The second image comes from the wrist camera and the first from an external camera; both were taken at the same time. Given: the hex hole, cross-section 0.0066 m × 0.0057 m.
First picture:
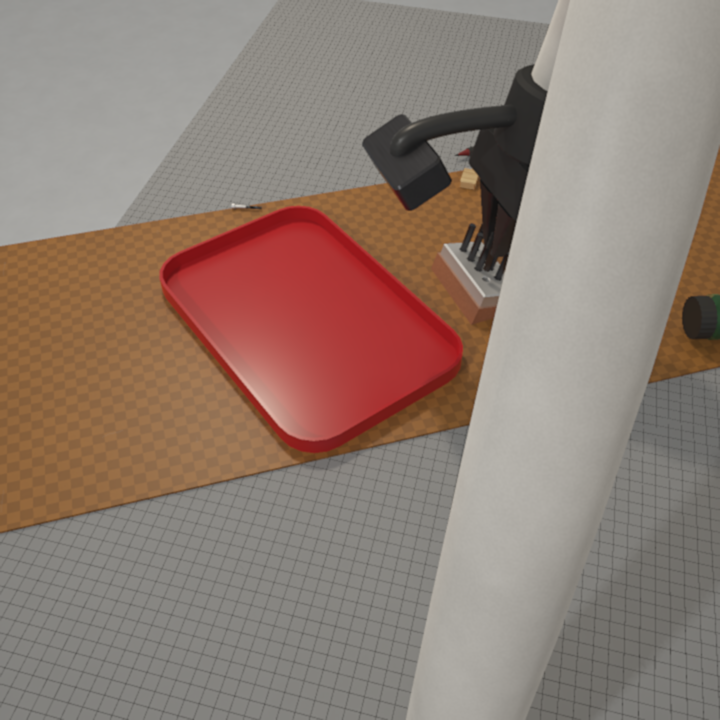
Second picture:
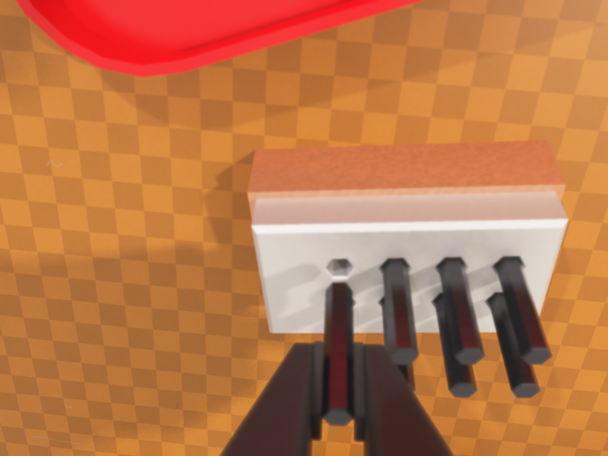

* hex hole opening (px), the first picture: (485, 279)
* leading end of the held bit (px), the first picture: (486, 270)
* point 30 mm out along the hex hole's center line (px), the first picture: (498, 248)
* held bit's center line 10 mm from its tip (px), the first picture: (490, 259)
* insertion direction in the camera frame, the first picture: [-0.23, 0.71, 0.66]
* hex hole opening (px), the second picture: (339, 269)
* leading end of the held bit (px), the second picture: (339, 289)
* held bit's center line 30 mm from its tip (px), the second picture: (338, 409)
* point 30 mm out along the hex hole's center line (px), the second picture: (338, 379)
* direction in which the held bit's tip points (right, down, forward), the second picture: [0.05, -0.60, 0.80]
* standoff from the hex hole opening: 9.5 mm
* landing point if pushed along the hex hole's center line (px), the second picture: (339, 258)
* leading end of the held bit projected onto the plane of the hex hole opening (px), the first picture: (482, 279)

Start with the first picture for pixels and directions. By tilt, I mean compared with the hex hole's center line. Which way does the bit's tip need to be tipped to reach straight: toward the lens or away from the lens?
Toward the lens, by 3°.

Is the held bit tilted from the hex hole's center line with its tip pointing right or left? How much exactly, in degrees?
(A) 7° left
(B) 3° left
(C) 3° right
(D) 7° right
C

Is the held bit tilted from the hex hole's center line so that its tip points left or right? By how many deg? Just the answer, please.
right, 3°

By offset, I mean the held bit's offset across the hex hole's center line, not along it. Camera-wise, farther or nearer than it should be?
Nearer

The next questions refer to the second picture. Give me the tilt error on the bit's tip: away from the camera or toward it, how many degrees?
Away from the camera, 4°

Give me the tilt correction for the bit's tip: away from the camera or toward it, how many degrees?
Toward the camera, 4°
